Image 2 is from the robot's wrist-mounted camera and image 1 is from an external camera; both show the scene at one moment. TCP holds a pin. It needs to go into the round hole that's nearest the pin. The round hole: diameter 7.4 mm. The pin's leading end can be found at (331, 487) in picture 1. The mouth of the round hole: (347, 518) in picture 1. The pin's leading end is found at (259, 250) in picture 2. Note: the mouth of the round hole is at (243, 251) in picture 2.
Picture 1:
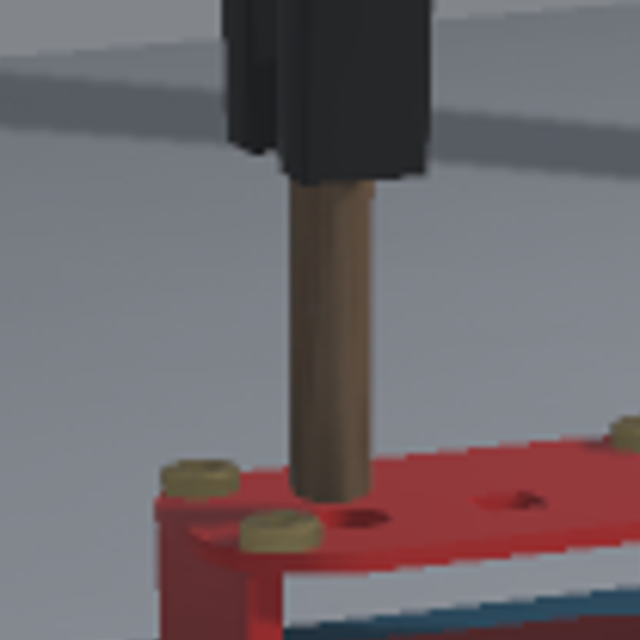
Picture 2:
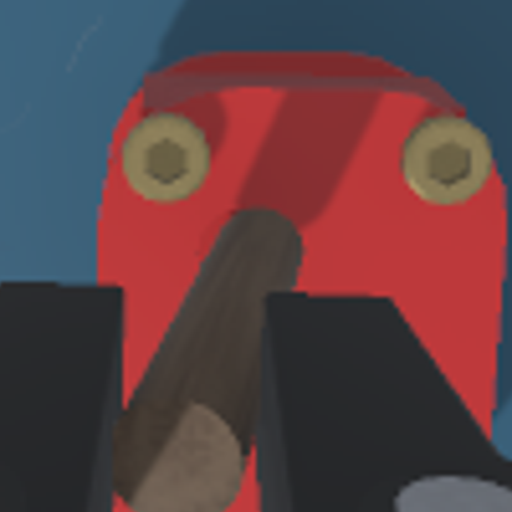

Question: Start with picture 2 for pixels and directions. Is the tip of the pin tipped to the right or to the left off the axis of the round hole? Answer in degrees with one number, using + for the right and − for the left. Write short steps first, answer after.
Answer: Tip at (259, 250)
30 mm back along its center line: (201, 396)
If it were straight, that would be at (300, 420)
The difference has a component of 91.3 px to the left
At about 17.8 px/mm, that's 91.3 / 17.8 = 5.1 mm
Its tail end leans asin(5.1 / 30) = 10° that way, so its tip points to the right
Answer: 10
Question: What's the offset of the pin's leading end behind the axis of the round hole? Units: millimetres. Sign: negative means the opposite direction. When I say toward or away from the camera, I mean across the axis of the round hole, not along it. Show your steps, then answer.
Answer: Picture 2: tip at (259, 250), round hole at (243, 251)
Picture 1: tip at (331, 487), round hole at (347, 518)
Let g be the gap along the axis, d the offset away from picture 2's camera, and s the offset to the right in picture 2
s ≈ 1.3 mm
In picture 2 it looks 0.1 mm out along the axis: 0.33 g + 0.95 d - 0.02 s = 0.1
In picture 1 it looks 2.6 mm out along the axis: 0.97 g + 0.12 d + 0.19 s = 2.6
Solving: g = 2.5 mm, d = -0.7 mm
Answer: -0.7
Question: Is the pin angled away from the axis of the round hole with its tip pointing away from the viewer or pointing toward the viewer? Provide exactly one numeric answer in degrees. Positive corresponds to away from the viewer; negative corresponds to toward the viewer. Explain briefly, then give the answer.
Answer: Tip at (259, 250)
30 mm back along its center line: (201, 396)
If it were straight, that would be at (300, 420)
The difference has a component of 39.3 px toward the viewer
At about 16.37 px/mm, that's 39.3 / 16.37 = 2.4 mm
Its tail end leans asin(2.4 / 30) = 5° that way, so its tip points away from the viewer
Answer: 5
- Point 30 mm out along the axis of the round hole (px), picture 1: (340, 164)
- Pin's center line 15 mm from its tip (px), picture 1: (331, 319)
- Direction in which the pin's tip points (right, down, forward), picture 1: [-0.01, 0.97, 0.25]
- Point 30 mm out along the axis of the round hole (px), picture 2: (275, 416)
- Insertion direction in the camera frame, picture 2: [0.01, -0.24, 0.97]
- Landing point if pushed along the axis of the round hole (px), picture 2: (257, 240)
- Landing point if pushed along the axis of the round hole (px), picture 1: (332, 517)
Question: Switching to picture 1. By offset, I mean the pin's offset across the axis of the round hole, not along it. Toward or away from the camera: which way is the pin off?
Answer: Away from the camera
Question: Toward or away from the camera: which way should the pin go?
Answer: Toward the camera
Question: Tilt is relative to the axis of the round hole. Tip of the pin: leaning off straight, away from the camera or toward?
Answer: Away
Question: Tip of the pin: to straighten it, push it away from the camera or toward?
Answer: Toward
